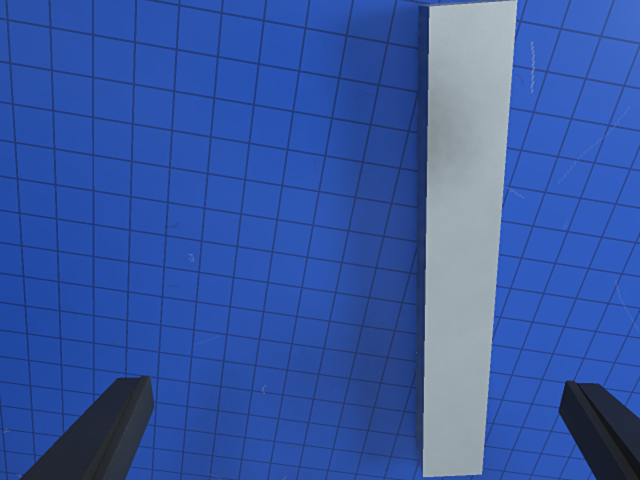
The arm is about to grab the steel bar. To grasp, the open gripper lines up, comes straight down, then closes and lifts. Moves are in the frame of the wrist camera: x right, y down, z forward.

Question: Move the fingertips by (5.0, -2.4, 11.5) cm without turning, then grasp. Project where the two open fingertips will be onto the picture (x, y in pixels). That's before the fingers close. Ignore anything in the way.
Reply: (337, 270) and (559, 272)

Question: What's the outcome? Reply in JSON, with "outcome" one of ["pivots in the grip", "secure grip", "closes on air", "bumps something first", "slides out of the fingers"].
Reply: {"outcome": "secure grip"}

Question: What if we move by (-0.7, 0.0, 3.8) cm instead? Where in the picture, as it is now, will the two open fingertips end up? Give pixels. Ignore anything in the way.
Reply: (167, 357) and (486, 361)

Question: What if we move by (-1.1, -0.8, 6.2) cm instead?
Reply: (174, 322) and (455, 325)
